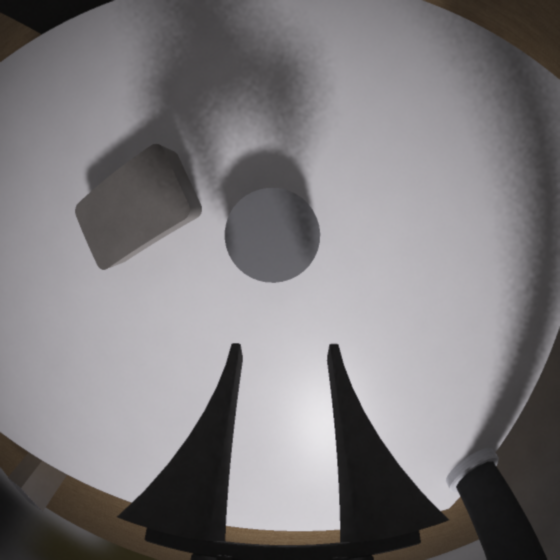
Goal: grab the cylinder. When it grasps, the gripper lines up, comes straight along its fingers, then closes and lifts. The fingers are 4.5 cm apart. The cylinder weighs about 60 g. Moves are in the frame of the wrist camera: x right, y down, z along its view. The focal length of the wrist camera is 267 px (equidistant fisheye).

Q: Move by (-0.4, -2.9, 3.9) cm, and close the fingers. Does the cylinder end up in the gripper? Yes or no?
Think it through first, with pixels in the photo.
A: Open fingertips: (243, 292) and (311, 293)
Their height above the table: 2.1 cm
Way in: clear.
Between the pads: nothing. They close 0.1 cm short of it.
Answer: No

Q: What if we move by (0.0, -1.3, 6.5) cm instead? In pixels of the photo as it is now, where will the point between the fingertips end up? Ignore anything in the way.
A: (283, 312)

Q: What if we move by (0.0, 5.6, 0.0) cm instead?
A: (284, 440)

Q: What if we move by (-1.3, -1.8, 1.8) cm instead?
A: (262, 313)

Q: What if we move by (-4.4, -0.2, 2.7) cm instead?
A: (214, 336)

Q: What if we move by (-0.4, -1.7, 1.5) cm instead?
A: (276, 315)

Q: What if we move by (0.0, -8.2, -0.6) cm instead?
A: (285, 190)

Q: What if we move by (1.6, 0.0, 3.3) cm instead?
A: (309, 337)
